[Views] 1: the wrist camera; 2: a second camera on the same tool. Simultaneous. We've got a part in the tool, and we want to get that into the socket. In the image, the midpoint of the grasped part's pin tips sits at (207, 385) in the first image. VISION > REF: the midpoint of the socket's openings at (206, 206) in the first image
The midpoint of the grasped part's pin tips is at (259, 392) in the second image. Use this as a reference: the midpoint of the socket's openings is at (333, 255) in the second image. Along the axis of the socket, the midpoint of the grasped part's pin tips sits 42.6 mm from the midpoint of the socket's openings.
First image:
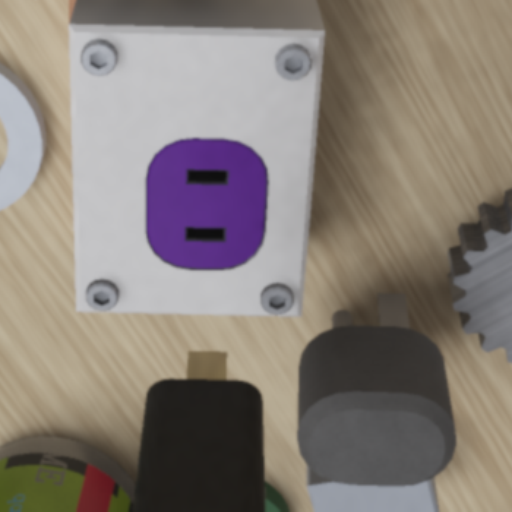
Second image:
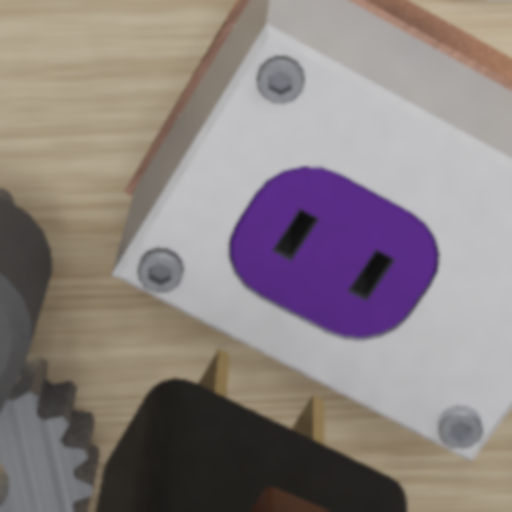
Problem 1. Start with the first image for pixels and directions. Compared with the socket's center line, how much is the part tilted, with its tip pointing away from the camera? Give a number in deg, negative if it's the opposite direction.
1

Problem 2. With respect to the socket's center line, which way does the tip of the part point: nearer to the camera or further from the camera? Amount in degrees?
further, 1°

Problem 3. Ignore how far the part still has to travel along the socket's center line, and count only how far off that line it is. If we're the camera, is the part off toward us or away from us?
away from us

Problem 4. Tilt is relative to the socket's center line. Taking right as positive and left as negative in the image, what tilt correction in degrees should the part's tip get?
-2°

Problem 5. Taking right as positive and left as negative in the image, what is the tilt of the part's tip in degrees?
2°
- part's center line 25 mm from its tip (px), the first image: (202, 491)
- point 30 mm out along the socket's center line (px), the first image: (207, 292)
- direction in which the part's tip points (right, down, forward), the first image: [0.04, -0.45, 0.89]
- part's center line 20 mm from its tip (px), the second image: (254, 493)
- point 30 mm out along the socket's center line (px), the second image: (332, 370)
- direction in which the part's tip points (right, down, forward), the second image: [0.04, -0.33, 0.94]
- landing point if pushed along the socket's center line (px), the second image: (273, 224)
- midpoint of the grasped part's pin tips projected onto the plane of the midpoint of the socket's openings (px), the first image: (206, 250)
